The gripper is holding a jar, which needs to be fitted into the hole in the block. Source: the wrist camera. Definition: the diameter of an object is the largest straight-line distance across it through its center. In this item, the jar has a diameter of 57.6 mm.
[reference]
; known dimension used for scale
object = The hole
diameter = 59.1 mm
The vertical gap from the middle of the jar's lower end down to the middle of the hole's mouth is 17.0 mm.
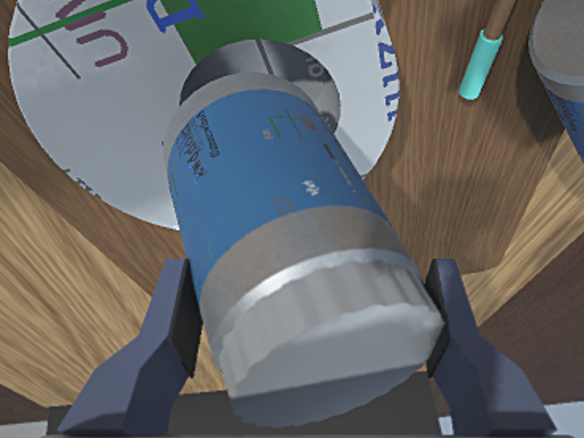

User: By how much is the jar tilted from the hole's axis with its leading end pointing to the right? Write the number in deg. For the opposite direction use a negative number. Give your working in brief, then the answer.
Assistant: Leading end at (247, 153)
50 mm back along its center line: (290, 252)
If it were straight, that would be at (256, 274)
The difference has a component of 34.6 px to the right
At about 3.34 px/mm, that's 34.6 / 3.34 = 10.4 mm
Its back end leans asin(10.4 / 50) = 12° that way, so its leading end points to the left
=> -12
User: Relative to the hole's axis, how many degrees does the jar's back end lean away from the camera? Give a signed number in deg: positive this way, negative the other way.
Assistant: -9
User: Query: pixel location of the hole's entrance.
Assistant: (262, 117)
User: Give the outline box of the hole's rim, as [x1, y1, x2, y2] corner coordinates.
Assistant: [180, 39, 340, 174]
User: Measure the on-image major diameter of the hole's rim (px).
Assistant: 161 px
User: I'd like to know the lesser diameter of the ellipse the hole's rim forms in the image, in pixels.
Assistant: 135 px
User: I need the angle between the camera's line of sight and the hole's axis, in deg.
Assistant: 41°
